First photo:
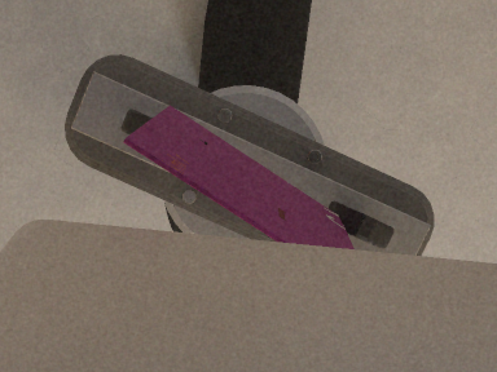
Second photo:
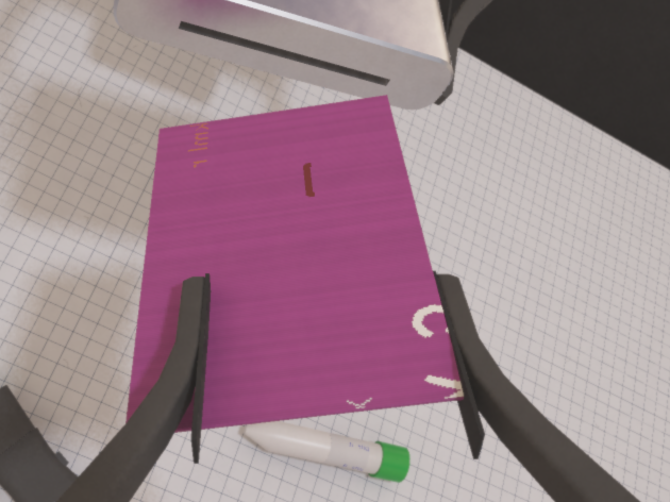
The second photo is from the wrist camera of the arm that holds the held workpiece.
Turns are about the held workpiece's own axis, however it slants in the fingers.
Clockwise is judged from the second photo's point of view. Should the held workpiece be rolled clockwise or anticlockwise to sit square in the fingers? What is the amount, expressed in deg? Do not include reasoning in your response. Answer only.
8° clockwise
